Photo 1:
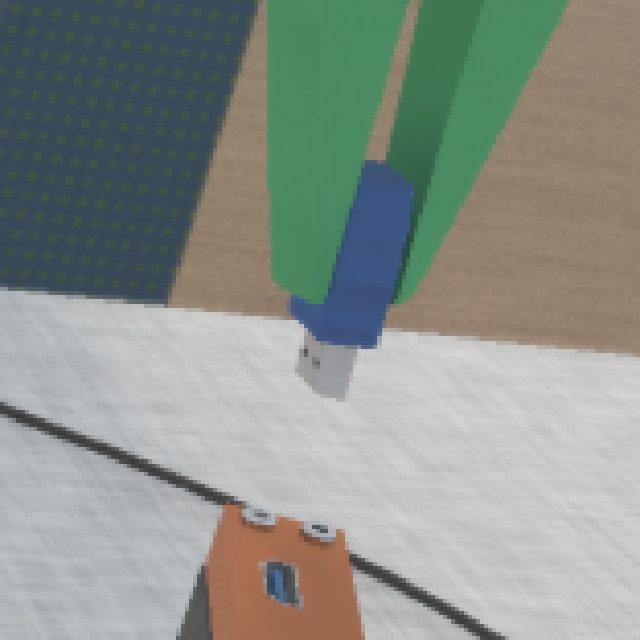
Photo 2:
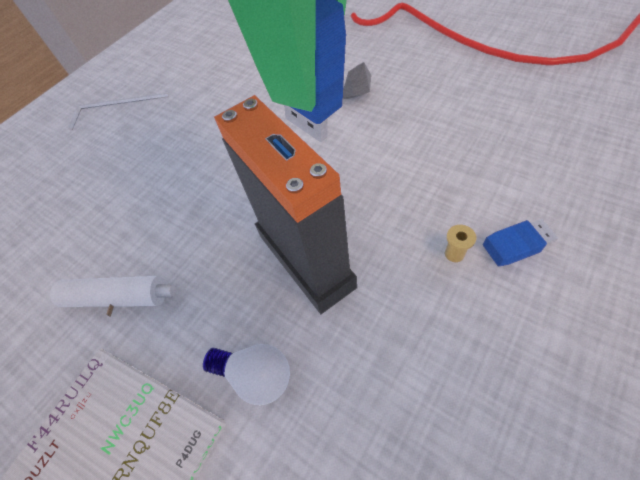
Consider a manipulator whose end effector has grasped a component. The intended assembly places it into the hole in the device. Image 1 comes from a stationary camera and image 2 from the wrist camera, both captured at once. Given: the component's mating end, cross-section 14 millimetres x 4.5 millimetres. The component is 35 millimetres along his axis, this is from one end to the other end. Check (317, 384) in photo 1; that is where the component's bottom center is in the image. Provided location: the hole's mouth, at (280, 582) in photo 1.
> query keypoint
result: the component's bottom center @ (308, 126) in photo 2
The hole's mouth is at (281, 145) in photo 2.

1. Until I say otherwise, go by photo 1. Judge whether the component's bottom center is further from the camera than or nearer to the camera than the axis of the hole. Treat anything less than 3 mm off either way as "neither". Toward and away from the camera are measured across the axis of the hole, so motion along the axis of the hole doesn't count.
further

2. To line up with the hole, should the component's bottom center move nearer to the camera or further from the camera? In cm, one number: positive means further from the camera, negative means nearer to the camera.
-2.3

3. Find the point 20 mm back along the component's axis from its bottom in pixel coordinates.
(348, 262)

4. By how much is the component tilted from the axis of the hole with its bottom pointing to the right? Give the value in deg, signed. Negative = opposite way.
4

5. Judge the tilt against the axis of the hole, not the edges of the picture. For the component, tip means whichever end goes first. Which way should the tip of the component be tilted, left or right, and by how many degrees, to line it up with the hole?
Left, 4 degrees

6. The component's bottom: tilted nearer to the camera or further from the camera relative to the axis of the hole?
nearer

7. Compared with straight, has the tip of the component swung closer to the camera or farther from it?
closer

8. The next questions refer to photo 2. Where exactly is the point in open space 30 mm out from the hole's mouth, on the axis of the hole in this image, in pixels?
(262, 73)

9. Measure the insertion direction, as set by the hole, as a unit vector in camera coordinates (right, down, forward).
[0.11, 0.52, 0.84]

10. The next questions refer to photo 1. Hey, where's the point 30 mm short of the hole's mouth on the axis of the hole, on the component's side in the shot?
(341, 408)

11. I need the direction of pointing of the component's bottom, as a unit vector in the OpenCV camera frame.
[-0.16, 0.91, 0.37]

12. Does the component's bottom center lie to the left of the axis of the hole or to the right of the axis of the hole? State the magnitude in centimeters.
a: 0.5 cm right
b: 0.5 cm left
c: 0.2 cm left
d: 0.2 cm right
b

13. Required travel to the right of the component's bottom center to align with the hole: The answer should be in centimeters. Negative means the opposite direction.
0.5

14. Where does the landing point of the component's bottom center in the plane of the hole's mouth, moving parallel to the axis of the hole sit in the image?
(271, 519)

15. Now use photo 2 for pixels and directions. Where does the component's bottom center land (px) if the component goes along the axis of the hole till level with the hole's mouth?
(317, 182)

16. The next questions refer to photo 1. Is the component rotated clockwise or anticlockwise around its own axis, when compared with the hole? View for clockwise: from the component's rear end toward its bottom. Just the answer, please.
anticlockwise

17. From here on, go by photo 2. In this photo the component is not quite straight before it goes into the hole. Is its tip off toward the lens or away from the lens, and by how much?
Away from the lens, 4°
